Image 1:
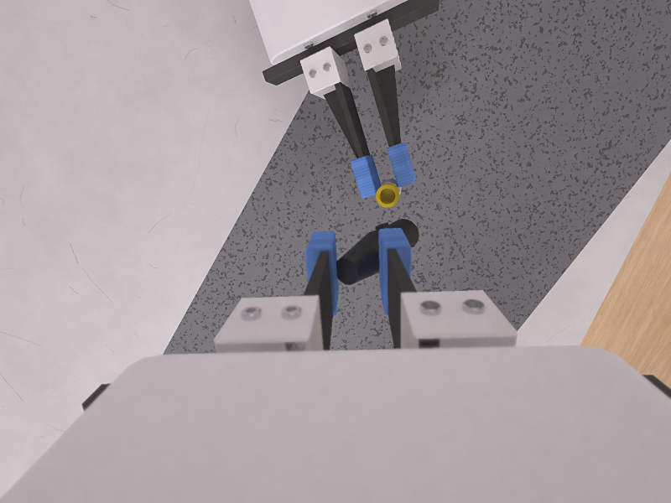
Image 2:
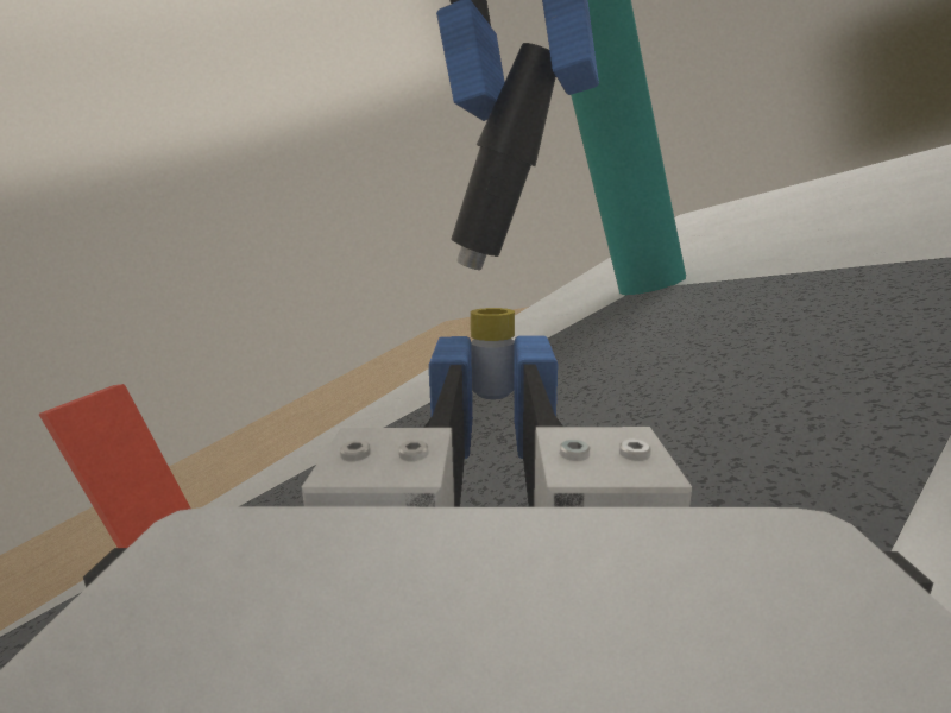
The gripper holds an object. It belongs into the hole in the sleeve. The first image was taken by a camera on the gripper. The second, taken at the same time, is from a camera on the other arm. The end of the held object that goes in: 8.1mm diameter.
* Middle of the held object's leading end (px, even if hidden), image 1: [408, 230]
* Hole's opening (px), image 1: [387, 196]
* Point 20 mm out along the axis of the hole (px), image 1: [383, 203]
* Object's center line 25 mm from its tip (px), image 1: [386, 245]
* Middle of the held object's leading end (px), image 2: [469, 265]
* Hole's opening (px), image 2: [492, 311]
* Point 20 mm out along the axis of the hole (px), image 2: [491, 236]
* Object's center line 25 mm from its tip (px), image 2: [496, 182]
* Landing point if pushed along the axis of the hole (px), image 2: [469, 301]
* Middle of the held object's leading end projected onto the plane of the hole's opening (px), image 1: [409, 225]
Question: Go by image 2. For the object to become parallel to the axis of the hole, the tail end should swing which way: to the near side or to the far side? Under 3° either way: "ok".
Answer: Far side
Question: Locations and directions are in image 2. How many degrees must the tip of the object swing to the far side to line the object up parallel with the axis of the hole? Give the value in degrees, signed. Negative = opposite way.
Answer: -6
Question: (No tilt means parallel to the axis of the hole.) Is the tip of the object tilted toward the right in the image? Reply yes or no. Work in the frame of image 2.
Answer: no
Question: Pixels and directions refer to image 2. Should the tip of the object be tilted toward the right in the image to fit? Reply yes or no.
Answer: yes
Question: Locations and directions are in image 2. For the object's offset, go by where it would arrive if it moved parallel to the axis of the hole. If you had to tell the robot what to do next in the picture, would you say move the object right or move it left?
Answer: I'd say move it right.
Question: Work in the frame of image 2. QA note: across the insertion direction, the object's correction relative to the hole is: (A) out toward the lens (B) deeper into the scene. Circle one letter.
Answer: A
